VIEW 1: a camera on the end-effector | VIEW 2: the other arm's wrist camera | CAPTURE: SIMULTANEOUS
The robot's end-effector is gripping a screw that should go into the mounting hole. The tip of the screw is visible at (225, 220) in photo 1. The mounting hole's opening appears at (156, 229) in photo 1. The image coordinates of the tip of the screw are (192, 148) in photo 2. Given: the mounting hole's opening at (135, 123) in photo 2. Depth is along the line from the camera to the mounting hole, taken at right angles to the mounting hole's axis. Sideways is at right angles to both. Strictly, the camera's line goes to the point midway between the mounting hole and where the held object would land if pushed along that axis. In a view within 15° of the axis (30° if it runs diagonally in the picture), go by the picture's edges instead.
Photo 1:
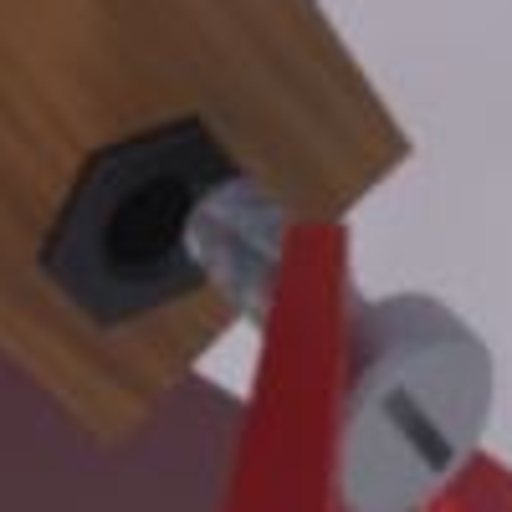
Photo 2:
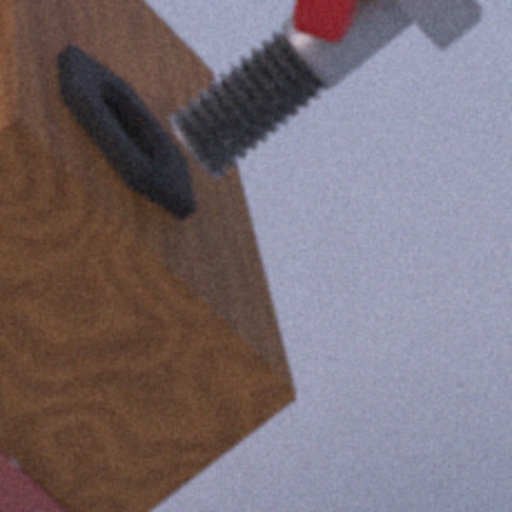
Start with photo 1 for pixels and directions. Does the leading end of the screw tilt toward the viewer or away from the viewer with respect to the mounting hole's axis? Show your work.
If it were straight, the screw would be seen about 47° from end-on
It's seen about 44° from end-on
Its back end leans 47 - 44 = 3° toward the viewer, so its leading end points away from the viewer
Final answer: Away
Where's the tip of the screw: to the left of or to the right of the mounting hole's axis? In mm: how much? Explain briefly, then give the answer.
Leading end at (225, 220), mounting hole at (156, 229)
Gap along the axis ≈ 2.9 mm
Pushed straight in, it lands at (209, 201)
Its miss has a component of 59.1 px to the right
Scale that way ≈ 12.09 px/mm
Offset = 59.1 / 12.09 = 4.9 mm
Final answer: Right, 4.9 mm
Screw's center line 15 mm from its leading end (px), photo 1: (314, 316)
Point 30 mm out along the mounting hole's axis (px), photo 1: (340, 465)
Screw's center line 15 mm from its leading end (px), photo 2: (314, 49)
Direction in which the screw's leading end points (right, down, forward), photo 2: [-0.76, 0.63, 0.14]
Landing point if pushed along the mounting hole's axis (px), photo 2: (169, 166)
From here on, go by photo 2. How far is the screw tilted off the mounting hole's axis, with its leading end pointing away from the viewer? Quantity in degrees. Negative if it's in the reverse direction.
-3
